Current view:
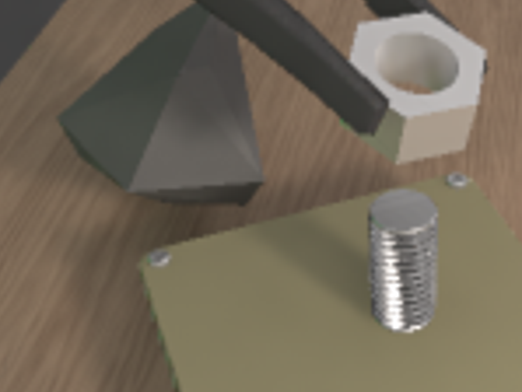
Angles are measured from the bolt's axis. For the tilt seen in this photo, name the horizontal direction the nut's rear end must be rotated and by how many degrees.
Left, 8°
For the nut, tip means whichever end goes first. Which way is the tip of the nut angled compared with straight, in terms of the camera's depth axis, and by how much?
Away from the camera, 13°
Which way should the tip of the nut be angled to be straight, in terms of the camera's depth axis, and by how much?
Toward the camera, 13°
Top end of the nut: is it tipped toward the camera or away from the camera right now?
toward
